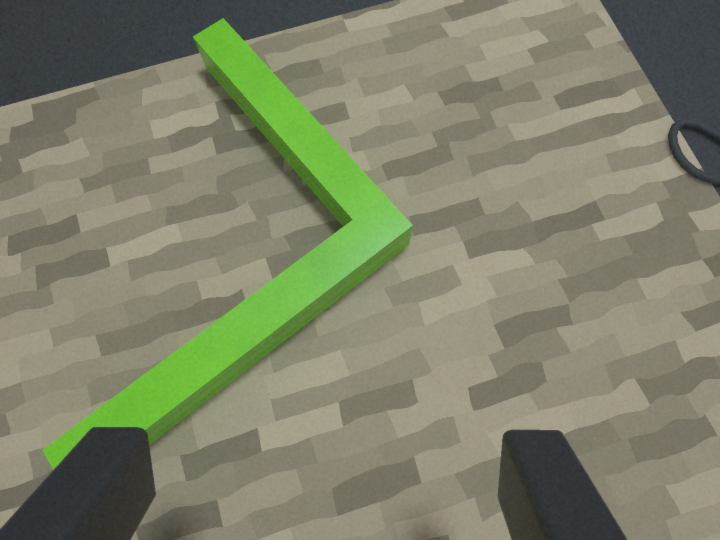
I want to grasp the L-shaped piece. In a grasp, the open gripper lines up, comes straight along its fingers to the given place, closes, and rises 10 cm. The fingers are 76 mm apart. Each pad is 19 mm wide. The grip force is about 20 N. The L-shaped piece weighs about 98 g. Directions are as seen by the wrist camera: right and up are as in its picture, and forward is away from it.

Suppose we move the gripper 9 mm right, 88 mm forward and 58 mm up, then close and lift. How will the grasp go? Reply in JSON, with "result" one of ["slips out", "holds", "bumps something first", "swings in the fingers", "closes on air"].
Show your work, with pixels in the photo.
Open fingertips: (266, 229) and (462, 229)
Their height above the table: 33 mm
Way in: clear.
Between the pads: nothing. They close 7 mm short of it.
Answer: {"result": "closes on air"}

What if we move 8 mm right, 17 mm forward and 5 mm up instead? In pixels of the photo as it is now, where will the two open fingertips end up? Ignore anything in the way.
(209, 420) and (512, 421)

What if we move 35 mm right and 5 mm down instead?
(313, 485) and (661, 488)

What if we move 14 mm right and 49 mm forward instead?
(260, 405) and (503, 406)

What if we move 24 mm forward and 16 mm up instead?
(188, 371) and (475, 372)
